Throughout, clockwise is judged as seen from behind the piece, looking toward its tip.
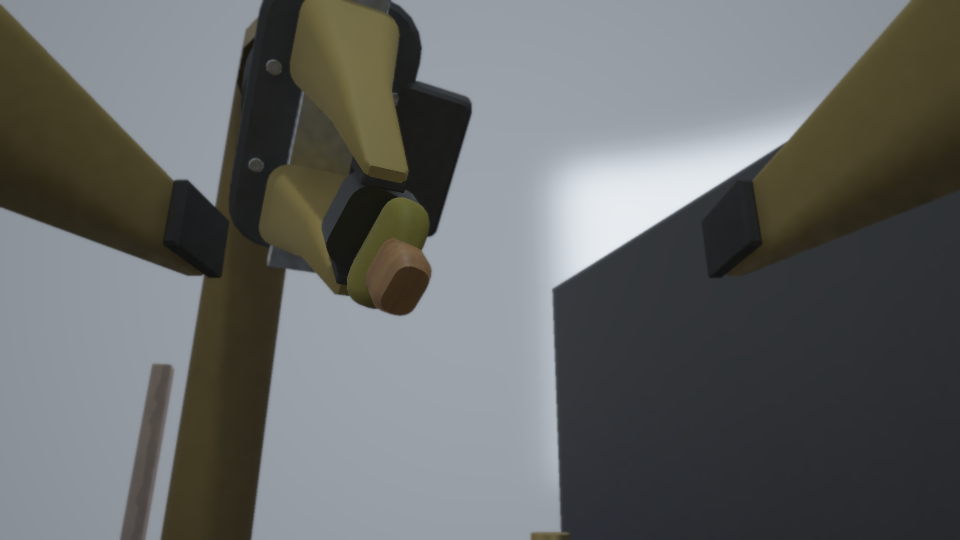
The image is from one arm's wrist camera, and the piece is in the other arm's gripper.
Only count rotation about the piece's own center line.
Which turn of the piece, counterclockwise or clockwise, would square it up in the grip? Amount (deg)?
clockwise, 14°
